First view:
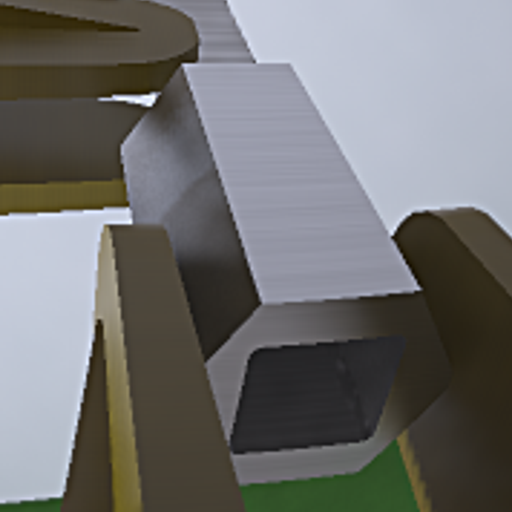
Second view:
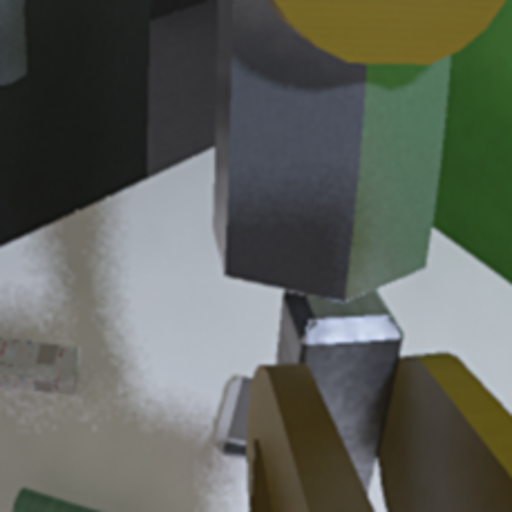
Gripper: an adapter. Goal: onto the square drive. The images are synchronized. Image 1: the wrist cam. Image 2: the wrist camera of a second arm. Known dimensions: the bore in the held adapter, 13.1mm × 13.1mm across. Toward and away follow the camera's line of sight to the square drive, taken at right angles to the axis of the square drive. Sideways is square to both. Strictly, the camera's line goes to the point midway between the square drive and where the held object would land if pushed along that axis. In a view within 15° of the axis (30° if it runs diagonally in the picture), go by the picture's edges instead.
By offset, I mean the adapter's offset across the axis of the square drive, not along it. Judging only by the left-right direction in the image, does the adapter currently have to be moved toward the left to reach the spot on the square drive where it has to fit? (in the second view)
No
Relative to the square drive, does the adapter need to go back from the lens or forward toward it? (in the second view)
Back from the lens, 3.0 mm.
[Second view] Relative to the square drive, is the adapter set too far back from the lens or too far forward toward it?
Too far forward toward the lens, 3.0 mm.
